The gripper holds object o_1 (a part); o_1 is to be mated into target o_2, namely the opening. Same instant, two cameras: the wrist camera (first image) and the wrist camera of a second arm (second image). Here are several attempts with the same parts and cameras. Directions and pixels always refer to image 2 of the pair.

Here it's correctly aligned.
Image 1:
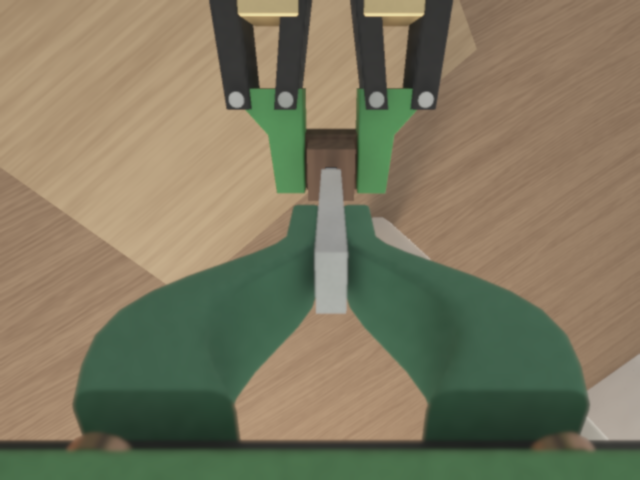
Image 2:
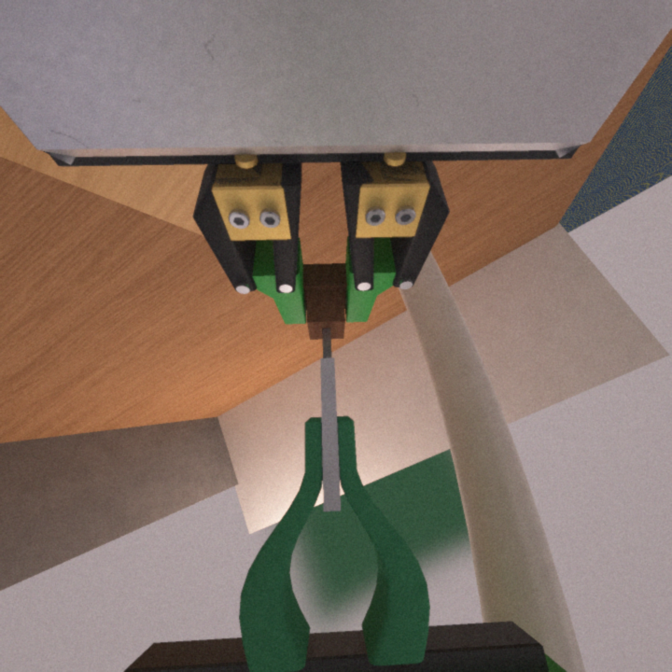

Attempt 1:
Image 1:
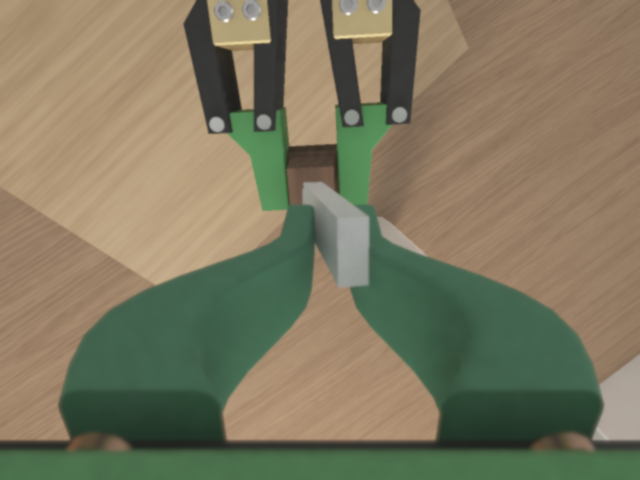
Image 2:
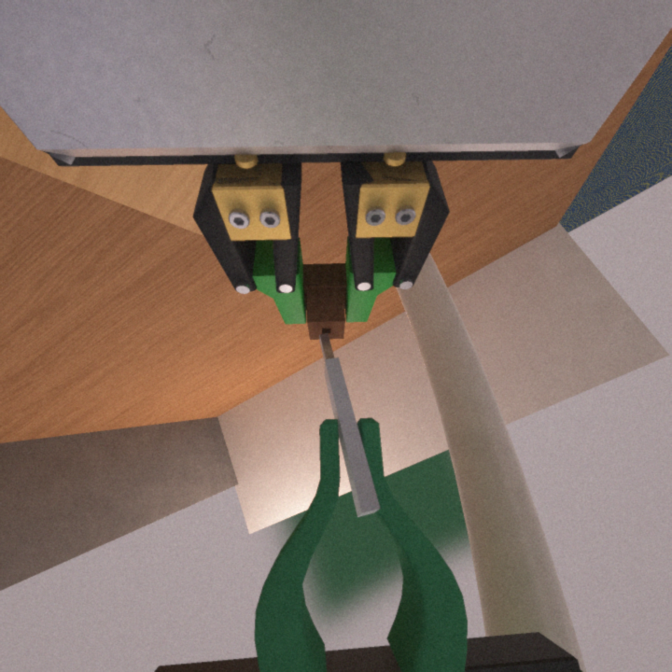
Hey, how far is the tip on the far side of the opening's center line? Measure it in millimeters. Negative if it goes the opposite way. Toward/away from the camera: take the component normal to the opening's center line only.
0.1
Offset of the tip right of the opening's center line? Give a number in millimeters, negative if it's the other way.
-1.2
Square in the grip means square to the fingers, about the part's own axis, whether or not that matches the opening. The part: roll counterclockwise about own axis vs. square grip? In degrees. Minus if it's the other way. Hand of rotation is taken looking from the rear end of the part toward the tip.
1
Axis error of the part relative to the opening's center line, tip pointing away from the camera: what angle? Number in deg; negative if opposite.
10
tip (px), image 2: (323, 337)
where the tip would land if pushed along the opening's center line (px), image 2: (323, 331)
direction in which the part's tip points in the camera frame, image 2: [-0.23, -0.80, 0.55]
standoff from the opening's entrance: 2.7 mm

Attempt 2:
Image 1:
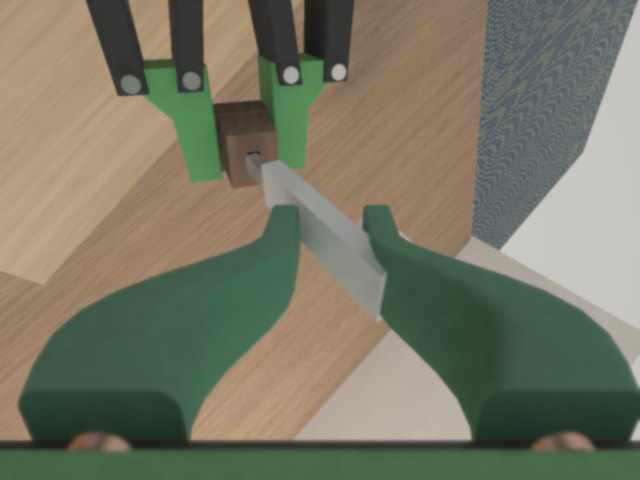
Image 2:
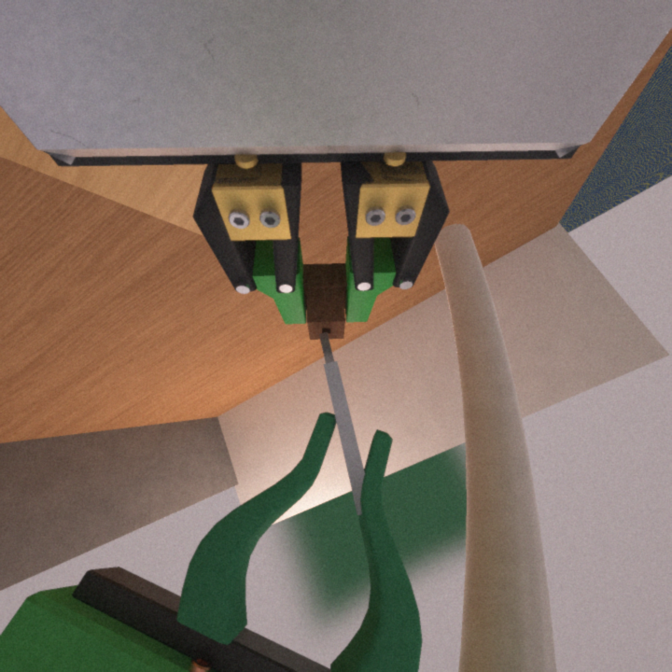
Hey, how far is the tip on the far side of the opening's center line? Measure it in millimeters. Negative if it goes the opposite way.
-0.5
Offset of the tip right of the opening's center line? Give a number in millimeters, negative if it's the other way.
-1.3
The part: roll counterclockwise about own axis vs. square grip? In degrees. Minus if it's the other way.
0
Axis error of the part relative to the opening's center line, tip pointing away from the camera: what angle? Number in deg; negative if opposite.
-1
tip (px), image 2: (323, 335)
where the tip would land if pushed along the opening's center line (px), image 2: (323, 330)
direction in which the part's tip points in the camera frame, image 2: [-0.23, -0.89, 0.39]
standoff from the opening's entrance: 2.2 mm

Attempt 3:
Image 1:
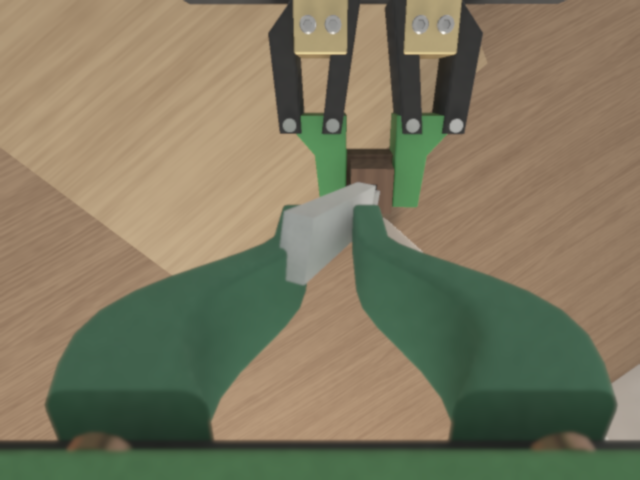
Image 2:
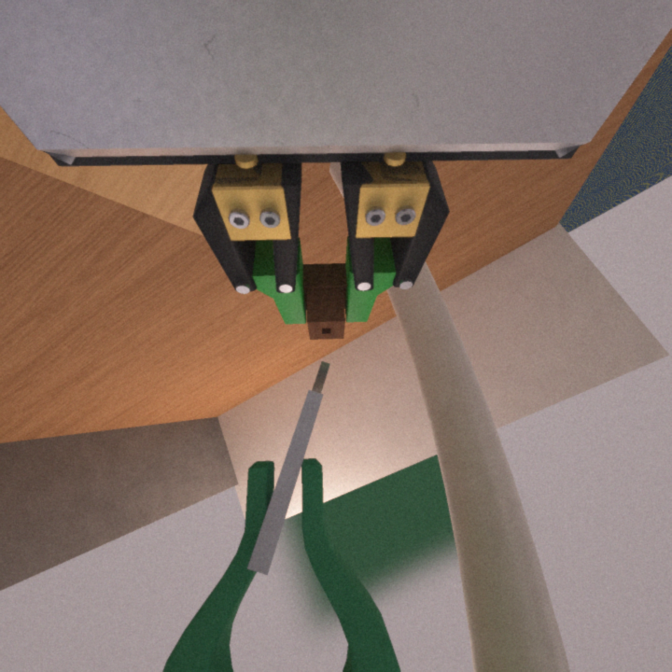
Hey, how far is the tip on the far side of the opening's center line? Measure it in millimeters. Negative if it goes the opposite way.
-3.3
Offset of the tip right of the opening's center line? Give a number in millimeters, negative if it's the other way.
-0.9
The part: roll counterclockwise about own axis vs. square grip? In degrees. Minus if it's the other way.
-9
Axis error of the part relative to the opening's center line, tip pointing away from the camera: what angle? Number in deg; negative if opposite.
11
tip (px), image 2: (325, 365)
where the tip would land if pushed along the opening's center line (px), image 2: (324, 327)
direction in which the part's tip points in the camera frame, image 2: [0.25, -0.79, 0.56]
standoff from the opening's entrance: 15.9 mm
